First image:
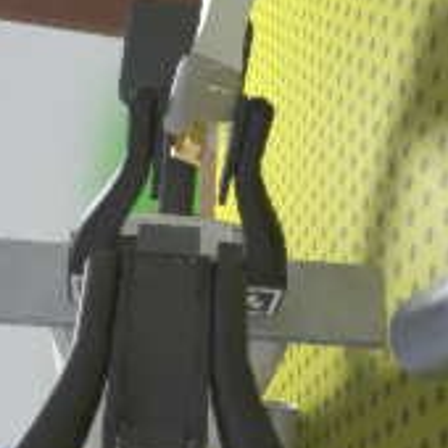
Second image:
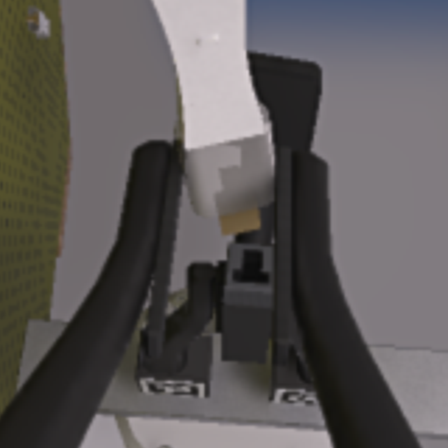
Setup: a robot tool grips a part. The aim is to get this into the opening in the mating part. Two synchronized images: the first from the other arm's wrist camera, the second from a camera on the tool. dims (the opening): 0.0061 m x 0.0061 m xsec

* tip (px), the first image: [190, 152]
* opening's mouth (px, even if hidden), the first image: [168, 243]
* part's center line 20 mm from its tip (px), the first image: [211, 70]
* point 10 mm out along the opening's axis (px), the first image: [171, 194]
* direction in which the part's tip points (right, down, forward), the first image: [-0.19, 0.84, -0.51]
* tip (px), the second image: [238, 218]
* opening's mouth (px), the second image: [252, 266]
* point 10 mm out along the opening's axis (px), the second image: [254, 237]
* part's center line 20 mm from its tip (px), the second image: [220, 117]
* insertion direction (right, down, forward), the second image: [-0.07, 0.52, 0.85]
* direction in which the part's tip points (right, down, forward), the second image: [0.08, 0.63, 0.77]
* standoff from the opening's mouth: 27 mm
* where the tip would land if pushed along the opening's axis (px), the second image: [233, 302]
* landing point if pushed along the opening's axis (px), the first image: [183, 274]

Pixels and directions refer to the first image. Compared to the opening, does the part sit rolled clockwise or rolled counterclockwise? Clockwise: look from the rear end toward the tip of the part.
counterclockwise

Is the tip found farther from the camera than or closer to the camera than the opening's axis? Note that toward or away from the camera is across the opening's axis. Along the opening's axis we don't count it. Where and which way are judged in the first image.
farther

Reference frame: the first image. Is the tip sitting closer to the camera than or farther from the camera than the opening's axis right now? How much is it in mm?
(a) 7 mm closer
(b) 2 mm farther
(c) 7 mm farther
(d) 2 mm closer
c

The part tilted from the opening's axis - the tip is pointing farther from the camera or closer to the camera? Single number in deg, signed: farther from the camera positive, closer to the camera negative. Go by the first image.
7

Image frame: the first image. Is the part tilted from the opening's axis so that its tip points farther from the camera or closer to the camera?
farther

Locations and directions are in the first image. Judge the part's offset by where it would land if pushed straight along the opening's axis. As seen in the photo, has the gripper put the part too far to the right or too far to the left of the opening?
It has put it too far to the right.

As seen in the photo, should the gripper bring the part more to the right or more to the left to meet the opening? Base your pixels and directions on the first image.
It should bring it more to the left.

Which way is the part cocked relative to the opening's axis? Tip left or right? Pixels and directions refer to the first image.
left

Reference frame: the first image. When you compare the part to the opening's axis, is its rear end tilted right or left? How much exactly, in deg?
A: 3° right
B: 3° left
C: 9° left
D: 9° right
D
